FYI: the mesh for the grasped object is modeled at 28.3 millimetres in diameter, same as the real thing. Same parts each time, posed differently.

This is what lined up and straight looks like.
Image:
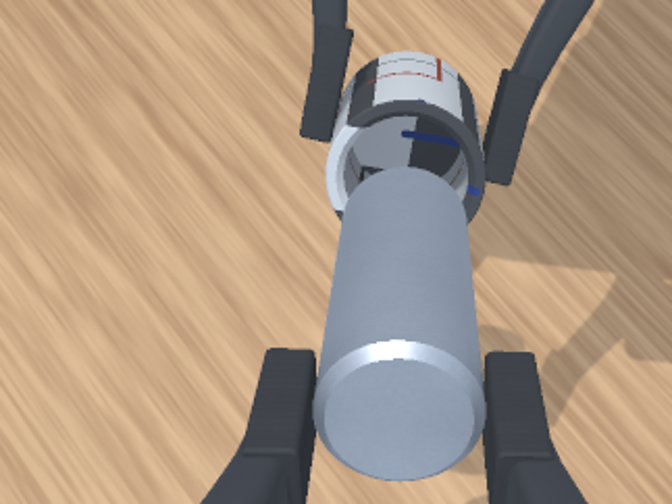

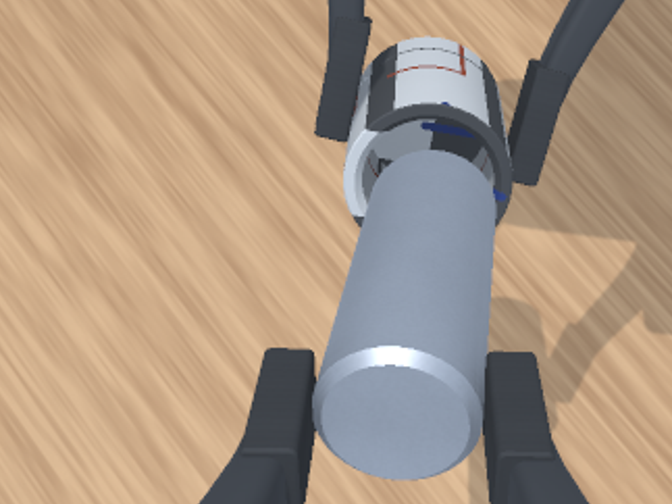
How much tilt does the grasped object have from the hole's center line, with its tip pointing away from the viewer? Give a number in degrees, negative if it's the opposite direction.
1
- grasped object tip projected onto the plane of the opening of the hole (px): x=432, y=178
